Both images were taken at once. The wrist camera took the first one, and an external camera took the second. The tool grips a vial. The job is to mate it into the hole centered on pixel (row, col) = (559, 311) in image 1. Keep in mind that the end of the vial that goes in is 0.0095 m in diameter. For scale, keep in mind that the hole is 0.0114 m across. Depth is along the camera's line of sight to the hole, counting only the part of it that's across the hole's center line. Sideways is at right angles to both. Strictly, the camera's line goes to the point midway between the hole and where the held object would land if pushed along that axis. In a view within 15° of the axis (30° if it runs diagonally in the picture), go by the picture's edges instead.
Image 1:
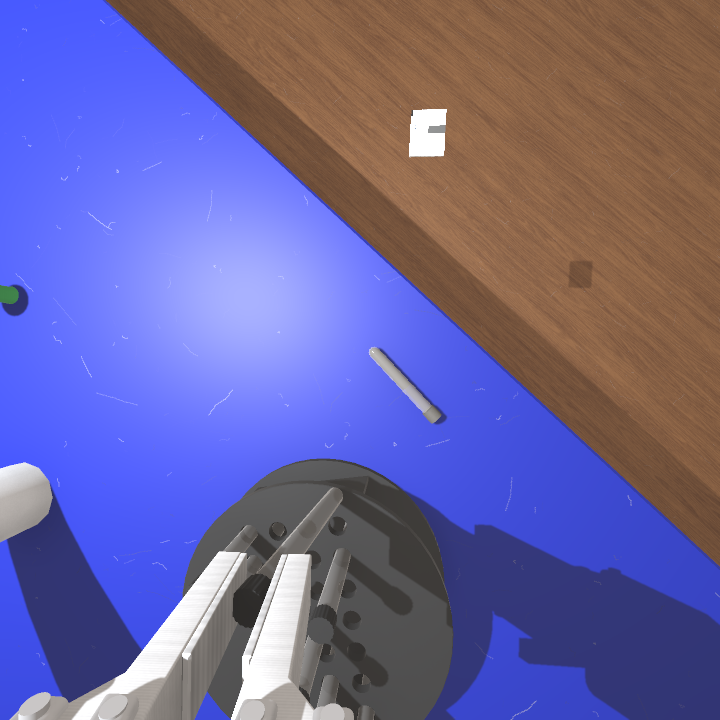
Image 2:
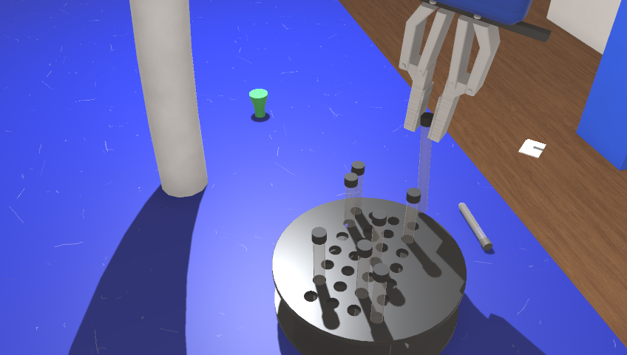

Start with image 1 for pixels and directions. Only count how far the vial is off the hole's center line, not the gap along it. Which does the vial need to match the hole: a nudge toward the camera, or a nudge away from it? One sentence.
It needs a nudge away from the camera.
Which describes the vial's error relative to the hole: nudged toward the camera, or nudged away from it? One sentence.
It's nudged toward the camera.
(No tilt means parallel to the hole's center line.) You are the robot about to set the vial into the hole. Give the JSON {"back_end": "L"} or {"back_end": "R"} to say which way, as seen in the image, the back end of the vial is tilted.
{"back_end": "L"}
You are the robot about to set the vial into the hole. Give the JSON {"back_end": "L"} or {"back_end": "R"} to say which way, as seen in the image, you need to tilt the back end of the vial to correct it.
{"back_end": "R"}
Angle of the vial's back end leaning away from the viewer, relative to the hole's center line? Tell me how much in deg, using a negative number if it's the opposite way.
-1
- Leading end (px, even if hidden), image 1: (335,495)
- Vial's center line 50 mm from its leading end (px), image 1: (305,534)
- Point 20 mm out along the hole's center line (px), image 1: (302,581)
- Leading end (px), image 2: (421,210)
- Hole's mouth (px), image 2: (387,233)
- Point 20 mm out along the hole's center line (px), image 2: (389,217)
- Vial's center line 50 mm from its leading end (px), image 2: (424,165)
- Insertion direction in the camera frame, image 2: [0.02, 0.78, 0.62]
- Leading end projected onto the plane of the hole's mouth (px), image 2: (421,213)
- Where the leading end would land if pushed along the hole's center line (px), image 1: (336,492)
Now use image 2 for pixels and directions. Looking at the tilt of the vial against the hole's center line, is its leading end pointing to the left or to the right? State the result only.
Right
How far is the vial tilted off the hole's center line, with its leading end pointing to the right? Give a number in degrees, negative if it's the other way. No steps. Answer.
4
